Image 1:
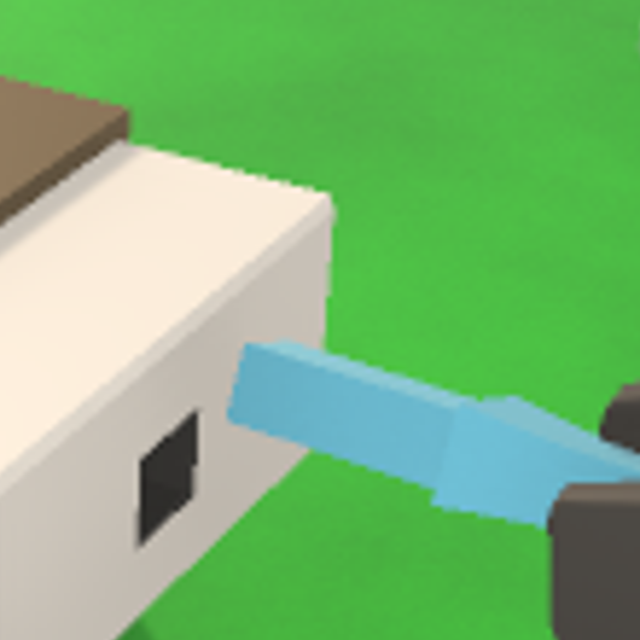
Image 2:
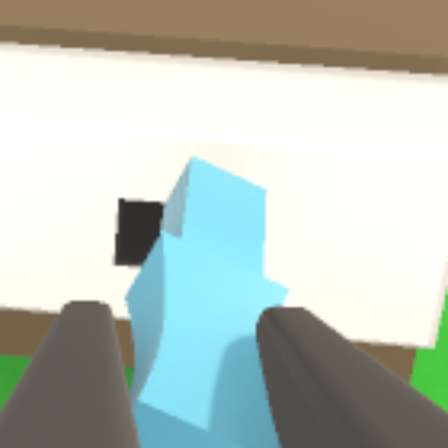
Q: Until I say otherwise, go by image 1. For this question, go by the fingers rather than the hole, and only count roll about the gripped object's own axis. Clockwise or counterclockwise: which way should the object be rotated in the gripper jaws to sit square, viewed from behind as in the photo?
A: Counterclockwise
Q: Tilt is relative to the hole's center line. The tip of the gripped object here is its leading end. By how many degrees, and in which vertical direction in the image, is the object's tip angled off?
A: 2° up
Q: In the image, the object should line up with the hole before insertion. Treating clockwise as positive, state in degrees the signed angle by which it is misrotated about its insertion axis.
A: +21°
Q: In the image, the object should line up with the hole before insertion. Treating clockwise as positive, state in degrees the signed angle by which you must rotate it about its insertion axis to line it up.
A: -21°
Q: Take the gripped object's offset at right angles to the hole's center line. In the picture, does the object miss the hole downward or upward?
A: It misses upward in the picture.
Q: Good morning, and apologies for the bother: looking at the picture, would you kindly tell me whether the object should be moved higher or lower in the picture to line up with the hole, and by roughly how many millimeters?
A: Lower, by 9 mm
